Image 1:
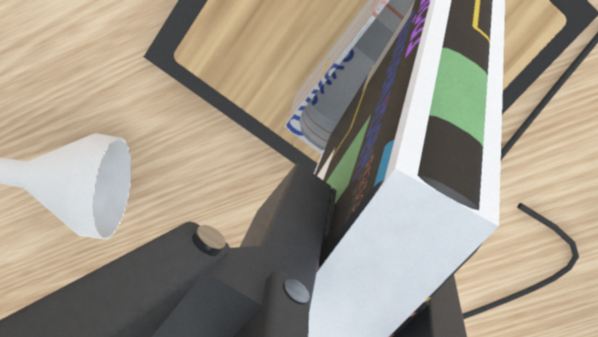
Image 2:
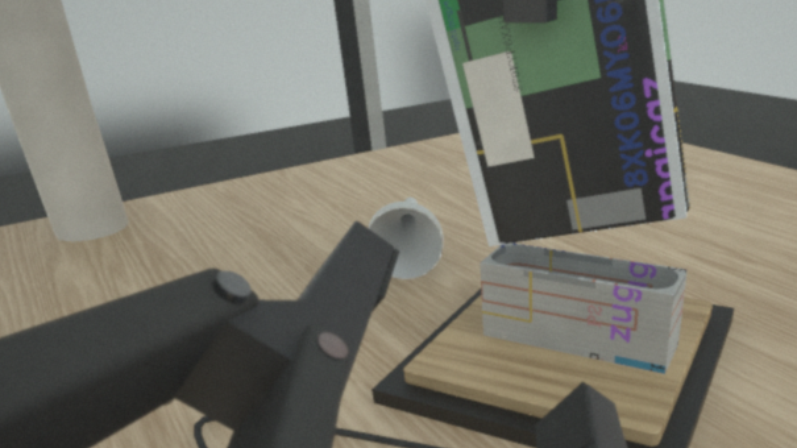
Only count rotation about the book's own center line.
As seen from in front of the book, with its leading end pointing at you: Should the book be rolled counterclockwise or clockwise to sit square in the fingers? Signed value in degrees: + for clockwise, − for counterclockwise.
-9
